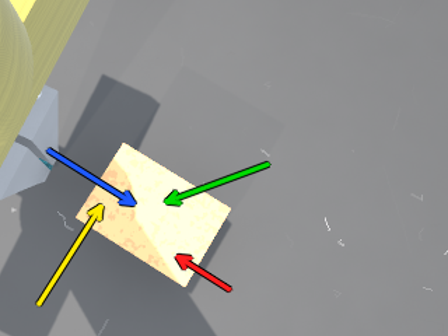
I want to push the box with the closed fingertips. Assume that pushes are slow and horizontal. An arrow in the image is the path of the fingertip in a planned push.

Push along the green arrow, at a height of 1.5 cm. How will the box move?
It slides along with almost no turn.
